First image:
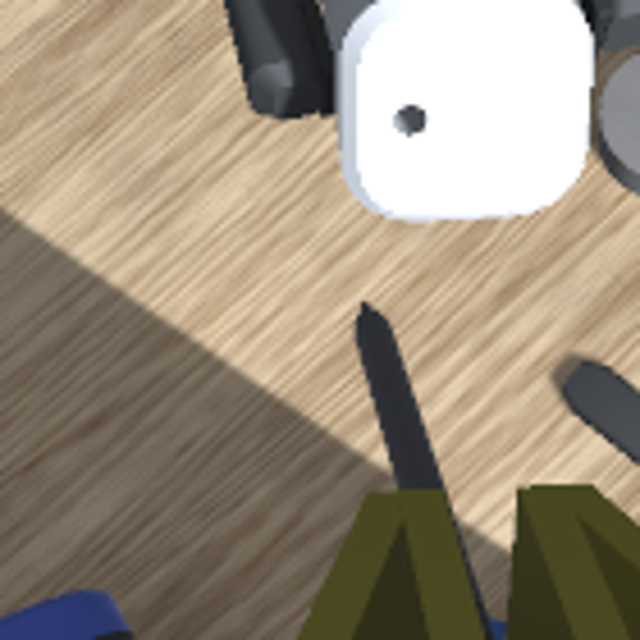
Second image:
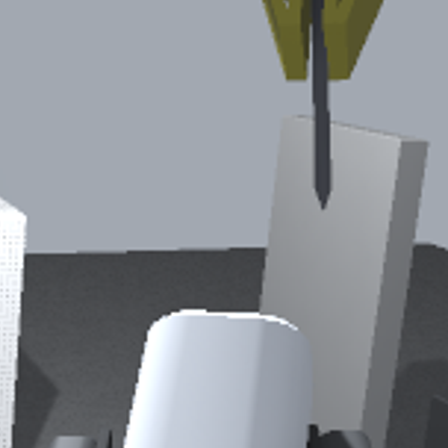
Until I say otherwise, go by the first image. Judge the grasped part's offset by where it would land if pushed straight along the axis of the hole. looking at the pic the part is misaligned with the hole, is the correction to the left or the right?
to the right
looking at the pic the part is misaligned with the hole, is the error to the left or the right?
to the left
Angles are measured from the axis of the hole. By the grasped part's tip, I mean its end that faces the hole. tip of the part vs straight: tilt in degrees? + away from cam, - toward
+6°
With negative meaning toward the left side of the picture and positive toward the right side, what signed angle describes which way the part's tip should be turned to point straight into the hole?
+5°
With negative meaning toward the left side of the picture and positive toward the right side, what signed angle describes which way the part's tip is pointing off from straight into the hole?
-5°
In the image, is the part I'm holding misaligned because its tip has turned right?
No
